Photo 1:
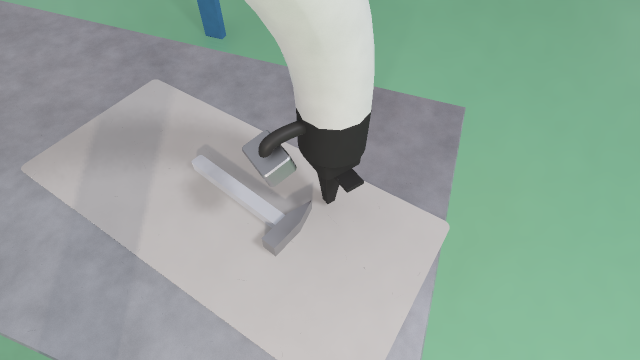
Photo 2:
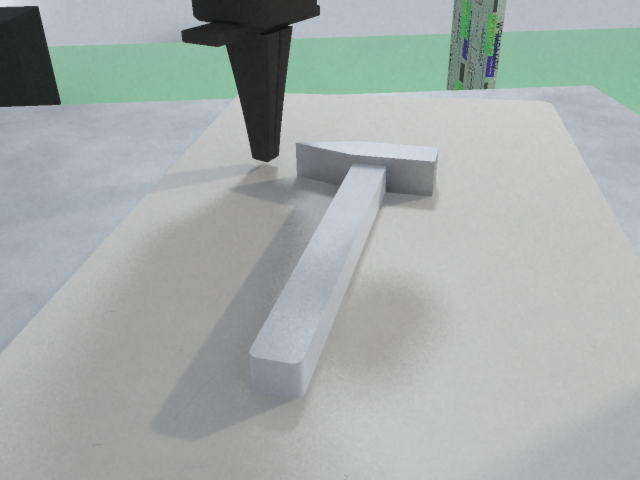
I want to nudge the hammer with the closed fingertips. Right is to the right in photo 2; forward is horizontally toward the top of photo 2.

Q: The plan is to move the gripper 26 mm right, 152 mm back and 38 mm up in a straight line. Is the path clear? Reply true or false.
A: true
